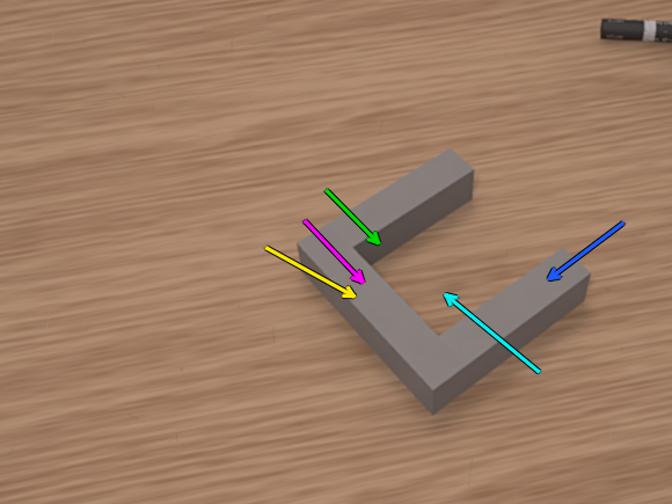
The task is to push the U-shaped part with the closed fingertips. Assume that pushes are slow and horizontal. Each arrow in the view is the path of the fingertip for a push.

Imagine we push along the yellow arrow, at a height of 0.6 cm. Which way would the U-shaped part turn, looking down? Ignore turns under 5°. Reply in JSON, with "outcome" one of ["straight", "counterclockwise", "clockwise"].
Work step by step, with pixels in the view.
The push goes from (266, 248) to (353, 296).
In the view, it goes mostly right.
The center of mass is at (426, 282). Projected to the push's height, it's at (426, 291).
The push's line passes below the center of mass.
Pushing right, below the center of mass, turns it counterclockwise.
Answer: {"outcome": "counterclockwise"}
